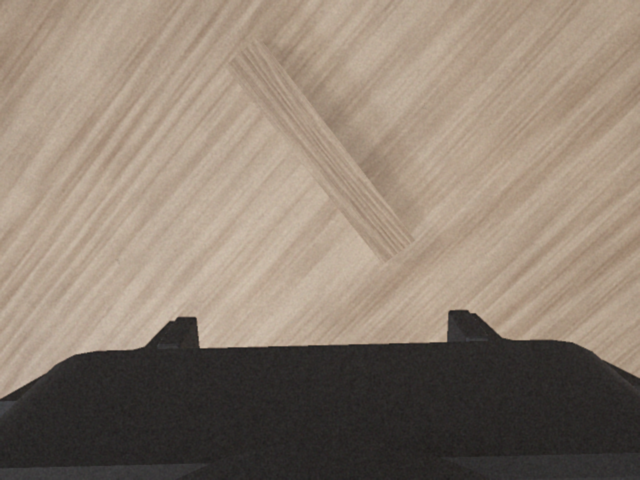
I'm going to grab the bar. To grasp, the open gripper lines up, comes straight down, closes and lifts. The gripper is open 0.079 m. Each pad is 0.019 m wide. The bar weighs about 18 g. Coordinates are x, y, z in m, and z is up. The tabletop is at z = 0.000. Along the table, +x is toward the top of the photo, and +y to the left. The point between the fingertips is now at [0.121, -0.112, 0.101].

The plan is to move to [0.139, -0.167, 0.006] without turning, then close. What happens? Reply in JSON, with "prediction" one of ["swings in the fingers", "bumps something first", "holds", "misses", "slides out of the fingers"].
{"prediction": "bumps something first"}

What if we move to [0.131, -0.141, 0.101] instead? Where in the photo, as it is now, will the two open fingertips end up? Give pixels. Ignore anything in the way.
[288, 318] and [538, 312]

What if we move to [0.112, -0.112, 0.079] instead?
[215, 341] and [429, 336]
